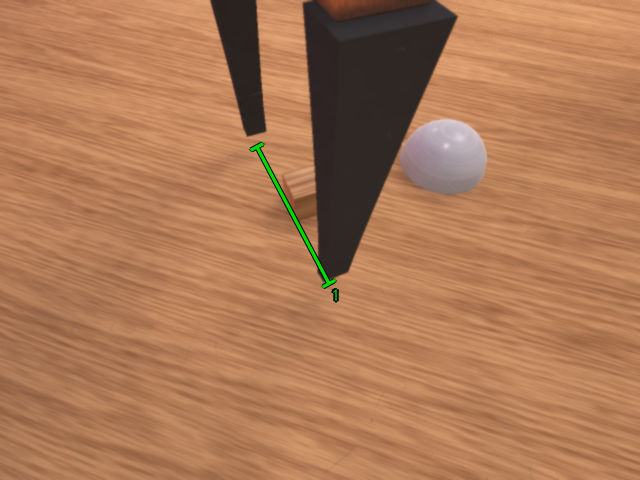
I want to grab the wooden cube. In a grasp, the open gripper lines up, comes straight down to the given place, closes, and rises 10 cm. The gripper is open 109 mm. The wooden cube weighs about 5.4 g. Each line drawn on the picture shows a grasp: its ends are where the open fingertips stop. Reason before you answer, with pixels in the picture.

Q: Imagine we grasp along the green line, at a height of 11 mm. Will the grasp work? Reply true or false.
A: Open fingertips: (256, 146) and (329, 283)
Way in: clear.
The fingers overlap it by 10 mm from their tips.
Width at the pads: 20 mm
Once gripped, the pads press on it head-on.
Weight: about 5.4 g
Center of mass: (305, 193), 10 mm horizontally from the middle of where it's gripped
The pads can hold that.
Answer: true
